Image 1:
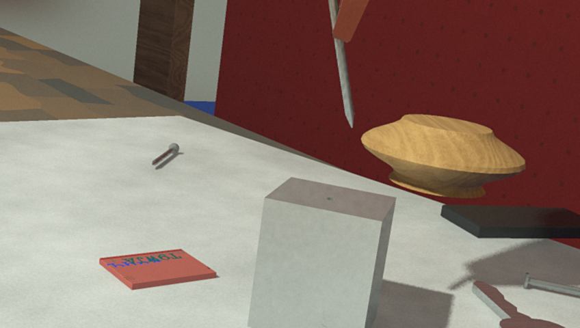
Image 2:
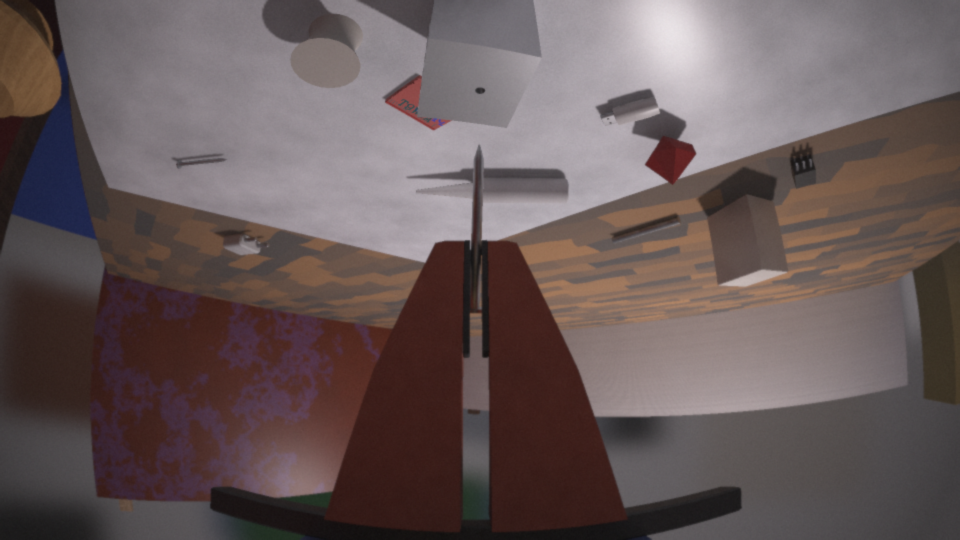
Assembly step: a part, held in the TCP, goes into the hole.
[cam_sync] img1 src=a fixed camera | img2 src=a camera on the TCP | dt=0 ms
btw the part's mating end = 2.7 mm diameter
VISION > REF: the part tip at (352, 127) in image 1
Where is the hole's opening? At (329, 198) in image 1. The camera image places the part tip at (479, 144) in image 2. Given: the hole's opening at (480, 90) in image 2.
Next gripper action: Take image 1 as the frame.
Tilt the part's back end 17 deg right, pivoting on its leading end. Move the part 3 mm left. Then slide it straight in.
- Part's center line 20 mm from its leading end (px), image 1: (341, 59)
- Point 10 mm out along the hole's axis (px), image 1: (334, 166)
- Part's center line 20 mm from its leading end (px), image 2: (476, 220)
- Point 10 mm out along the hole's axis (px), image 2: (479, 116)
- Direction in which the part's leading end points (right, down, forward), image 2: [0.03, -1.00, -0.03]
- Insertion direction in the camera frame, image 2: [0.01, -0.96, 0.27]
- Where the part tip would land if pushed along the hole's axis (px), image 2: (480, 83)
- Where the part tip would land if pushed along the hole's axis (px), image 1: (340, 200)

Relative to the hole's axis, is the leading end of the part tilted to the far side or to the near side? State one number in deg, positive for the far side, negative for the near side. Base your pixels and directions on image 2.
-17

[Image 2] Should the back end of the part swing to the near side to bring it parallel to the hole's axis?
Yes
